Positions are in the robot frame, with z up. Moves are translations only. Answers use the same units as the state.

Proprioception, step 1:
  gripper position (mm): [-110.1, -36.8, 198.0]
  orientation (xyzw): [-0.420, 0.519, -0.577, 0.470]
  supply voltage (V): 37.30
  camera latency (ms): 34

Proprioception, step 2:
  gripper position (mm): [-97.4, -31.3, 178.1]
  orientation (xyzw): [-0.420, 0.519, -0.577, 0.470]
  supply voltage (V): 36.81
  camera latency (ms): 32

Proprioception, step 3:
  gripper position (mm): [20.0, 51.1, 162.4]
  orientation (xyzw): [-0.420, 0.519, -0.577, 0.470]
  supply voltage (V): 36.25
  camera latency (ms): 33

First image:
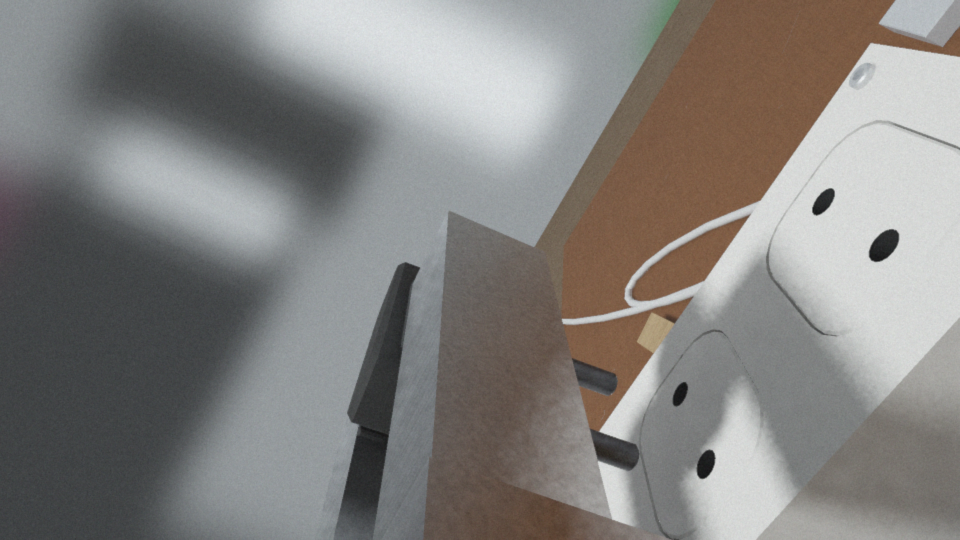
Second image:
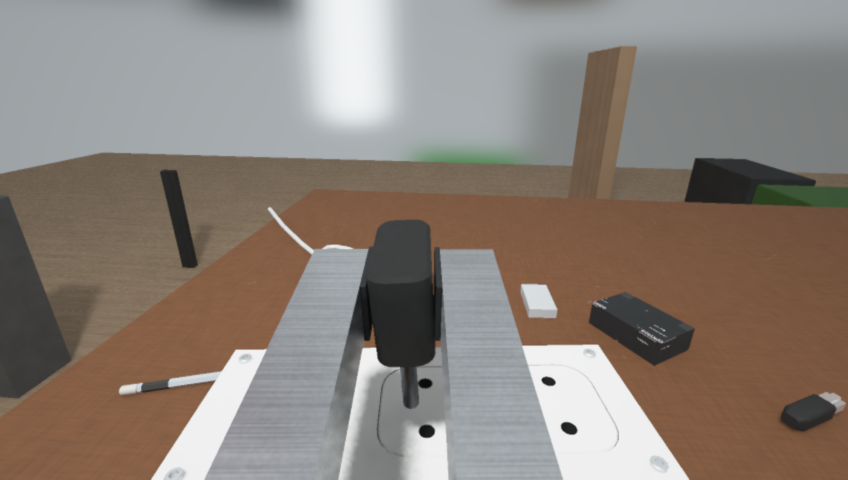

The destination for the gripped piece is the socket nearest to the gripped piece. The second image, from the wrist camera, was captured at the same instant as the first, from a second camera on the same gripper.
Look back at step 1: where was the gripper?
[-110.1, -36.8, 198.0]
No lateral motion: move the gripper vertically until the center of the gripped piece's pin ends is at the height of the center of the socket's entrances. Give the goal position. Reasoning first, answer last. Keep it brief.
Now at [20.0, 51.1, 162.4]
Move by [0.0, 0.0, -10.9]
x: 20.0 + 0.0 = 20.0
y: 51.1 + 0.0 = 51.1
z: 162.4 - 10.9 = 151.5
=> [20.0, 51.1, 151.5]
